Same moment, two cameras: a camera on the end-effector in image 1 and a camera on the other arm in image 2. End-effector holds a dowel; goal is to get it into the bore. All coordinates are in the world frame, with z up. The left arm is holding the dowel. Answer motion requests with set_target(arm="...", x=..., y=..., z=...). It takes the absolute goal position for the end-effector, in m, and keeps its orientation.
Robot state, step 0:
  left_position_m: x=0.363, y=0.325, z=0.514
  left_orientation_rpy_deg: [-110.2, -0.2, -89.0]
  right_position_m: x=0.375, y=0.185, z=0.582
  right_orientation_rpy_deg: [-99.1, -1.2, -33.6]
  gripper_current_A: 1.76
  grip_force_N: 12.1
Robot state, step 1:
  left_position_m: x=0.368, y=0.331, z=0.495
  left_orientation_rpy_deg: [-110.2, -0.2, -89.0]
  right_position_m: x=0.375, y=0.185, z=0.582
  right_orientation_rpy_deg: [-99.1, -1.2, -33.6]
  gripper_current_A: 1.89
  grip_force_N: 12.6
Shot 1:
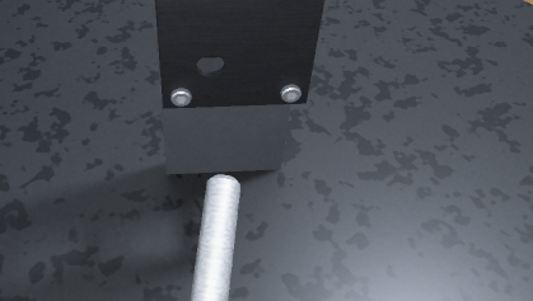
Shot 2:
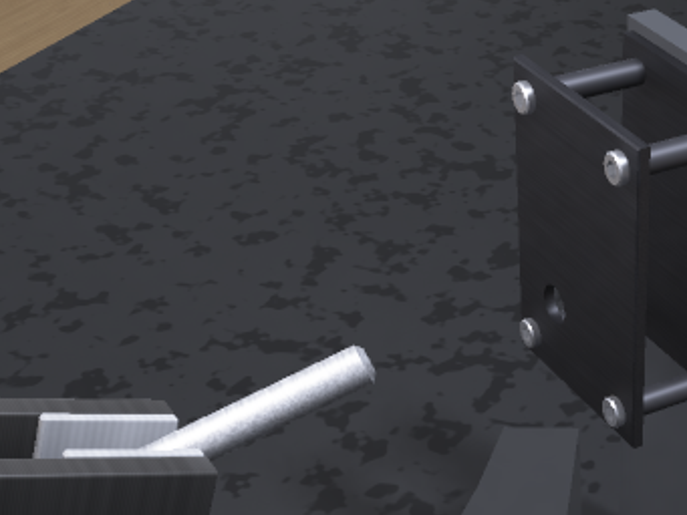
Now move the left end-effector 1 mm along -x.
set_target(arm="left", x=0.367, y=0.331, z=0.495)
